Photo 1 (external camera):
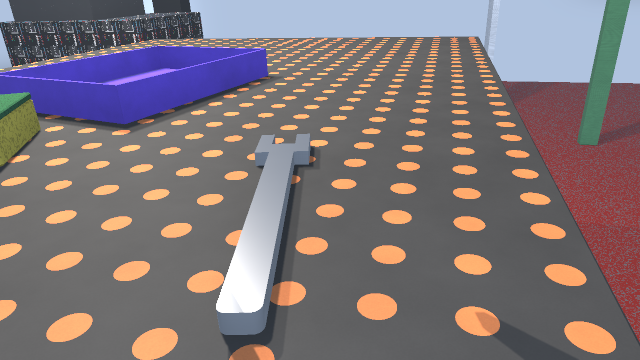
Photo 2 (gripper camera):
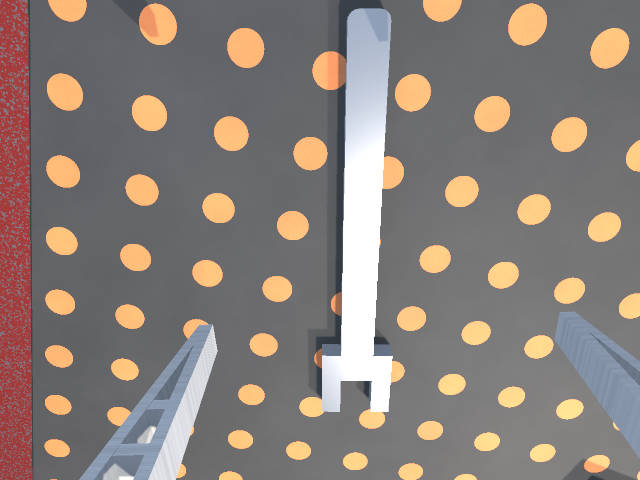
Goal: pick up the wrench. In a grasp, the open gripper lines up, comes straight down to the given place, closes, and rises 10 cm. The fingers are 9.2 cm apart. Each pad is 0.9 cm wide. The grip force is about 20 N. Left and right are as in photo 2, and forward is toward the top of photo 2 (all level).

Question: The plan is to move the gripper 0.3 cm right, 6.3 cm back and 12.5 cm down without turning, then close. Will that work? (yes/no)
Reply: yes

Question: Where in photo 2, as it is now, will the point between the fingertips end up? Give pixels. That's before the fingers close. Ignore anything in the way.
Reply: [358, 295]

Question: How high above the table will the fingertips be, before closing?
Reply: 0.8 cm

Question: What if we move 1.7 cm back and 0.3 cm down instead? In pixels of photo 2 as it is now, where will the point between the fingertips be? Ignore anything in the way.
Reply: [379, 375]

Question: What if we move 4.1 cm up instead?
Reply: [409, 460]

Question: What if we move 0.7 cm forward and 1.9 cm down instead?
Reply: [378, 275]

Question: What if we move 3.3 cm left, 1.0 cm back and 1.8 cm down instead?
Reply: [271, 324]

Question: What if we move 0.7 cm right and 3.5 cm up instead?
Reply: [440, 434]

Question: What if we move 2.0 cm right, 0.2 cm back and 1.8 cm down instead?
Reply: [443, 303]
